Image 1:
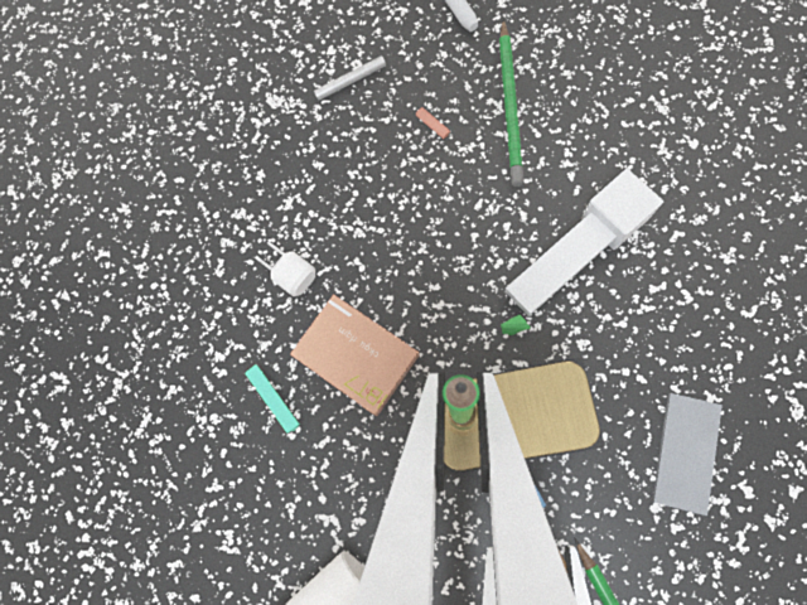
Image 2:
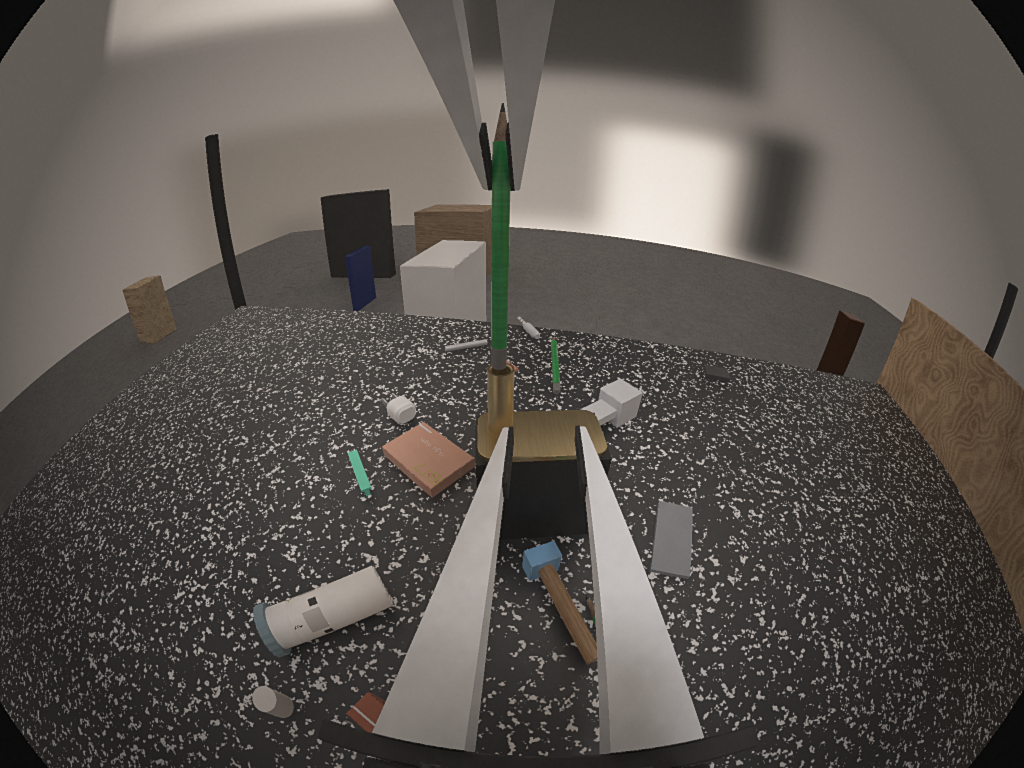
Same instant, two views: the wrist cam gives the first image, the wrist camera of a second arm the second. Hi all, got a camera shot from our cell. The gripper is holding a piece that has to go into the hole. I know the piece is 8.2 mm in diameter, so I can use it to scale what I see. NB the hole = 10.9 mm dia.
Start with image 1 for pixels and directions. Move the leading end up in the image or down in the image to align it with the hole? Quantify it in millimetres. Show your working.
Leading end at (460, 414), hole at (463, 412)
Gap along the axis ≈ 1.6 mm
Pushed straight in, it lands at (460, 414)
Its miss has a component of 2.2 px down in the image
Scale that way ≈ 2.42 px/mm
Offset = 2.2 / 2.42 = 0.9 mm
Answer: up, 0.9 mm
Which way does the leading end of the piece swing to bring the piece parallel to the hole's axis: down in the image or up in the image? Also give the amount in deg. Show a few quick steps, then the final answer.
Leading end at (460, 414)
50 mm back along its center line: (460, 407)
If it were straight, that would be at (460, 407)
The difference has a component of 0.6 px down in the image
At about 3.03 px/mm, that's 0.6 / 3.03 = 0.2 mm
Its rear end leans asin(0.2 / 50) = 0° that way
Answer: 0°
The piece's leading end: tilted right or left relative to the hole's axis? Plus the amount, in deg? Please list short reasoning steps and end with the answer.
Leading end at (460, 414)
50 mm back along its center line: (460, 407)
If it were straight, that would be at (460, 407)
The difference has a component of 0.2 px right
At about 3.0 px/mm, that's 0.2 / 3.0 = 0.1 mm
Its rear end leans asin(0.1 / 50) = 0° that way
Answer: 0°
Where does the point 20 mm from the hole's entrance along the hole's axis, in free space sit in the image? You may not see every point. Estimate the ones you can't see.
(463, 409)
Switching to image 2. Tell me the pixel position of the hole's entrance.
(500, 368)
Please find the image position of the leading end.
(498, 367)
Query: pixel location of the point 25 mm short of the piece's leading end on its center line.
(499, 324)
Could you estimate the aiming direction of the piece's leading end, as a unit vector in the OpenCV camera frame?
[-0.02, 0.83, 0.56]
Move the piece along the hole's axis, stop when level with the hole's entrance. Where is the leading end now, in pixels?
(498, 369)
